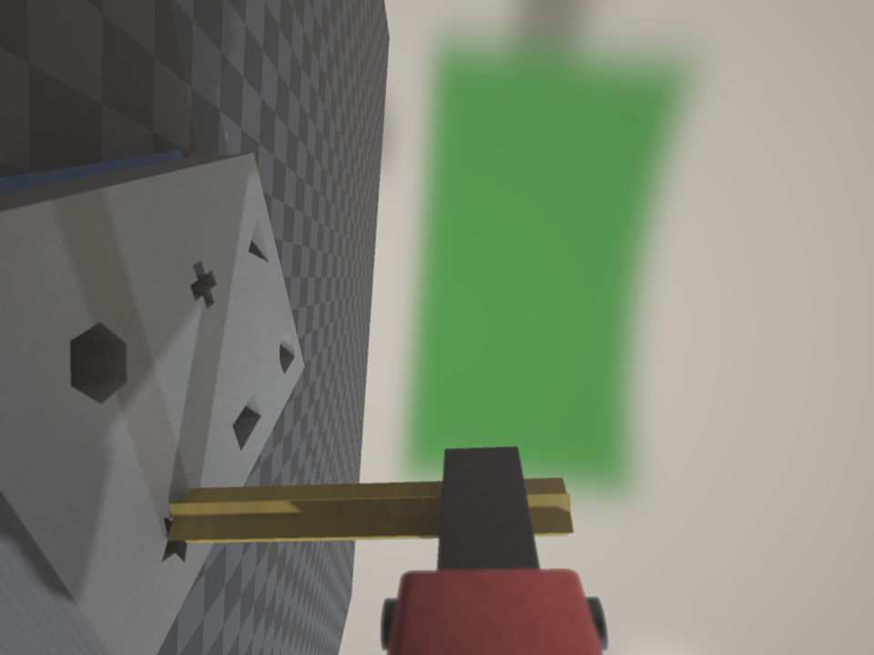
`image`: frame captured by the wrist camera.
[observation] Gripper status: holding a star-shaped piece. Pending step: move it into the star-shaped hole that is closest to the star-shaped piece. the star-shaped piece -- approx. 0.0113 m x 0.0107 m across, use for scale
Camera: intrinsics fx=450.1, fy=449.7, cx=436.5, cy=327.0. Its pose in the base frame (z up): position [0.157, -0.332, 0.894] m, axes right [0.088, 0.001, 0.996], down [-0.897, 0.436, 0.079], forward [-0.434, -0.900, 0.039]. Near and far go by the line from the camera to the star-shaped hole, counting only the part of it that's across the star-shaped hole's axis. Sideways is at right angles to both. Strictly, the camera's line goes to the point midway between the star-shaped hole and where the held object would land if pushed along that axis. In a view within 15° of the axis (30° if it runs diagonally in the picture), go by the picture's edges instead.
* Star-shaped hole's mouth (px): (179, 532)
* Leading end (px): (182, 517)
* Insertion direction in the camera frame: [-1.00, 0.07, 0.03]
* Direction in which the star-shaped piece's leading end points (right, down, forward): [-1.00, 0.06, 0.08]

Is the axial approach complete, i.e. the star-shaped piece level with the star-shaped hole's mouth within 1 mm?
Yes
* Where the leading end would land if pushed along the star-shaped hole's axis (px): (180, 517)

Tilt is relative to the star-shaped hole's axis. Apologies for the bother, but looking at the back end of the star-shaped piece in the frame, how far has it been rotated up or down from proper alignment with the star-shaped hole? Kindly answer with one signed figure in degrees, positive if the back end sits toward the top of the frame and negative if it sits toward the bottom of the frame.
-2°

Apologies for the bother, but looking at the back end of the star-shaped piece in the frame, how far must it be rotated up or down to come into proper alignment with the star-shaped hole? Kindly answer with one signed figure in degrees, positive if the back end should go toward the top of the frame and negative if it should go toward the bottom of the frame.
+2°

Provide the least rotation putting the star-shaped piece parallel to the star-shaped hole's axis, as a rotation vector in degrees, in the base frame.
[3, -1, 0]

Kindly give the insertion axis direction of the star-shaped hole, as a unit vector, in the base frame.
[-0.16, 0.00, -0.99]

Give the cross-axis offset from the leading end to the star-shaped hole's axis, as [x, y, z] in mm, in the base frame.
[-2.4, 1.8, 0.4]

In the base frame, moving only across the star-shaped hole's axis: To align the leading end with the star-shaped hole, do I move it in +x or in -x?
-x

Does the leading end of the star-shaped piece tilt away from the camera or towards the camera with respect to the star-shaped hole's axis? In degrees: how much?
2 degrees away

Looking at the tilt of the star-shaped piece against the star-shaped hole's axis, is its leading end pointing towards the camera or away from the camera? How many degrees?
2 degrees away

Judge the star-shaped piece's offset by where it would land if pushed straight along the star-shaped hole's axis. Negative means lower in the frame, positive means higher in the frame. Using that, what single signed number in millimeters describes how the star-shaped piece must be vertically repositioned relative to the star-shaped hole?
-3.0 mm
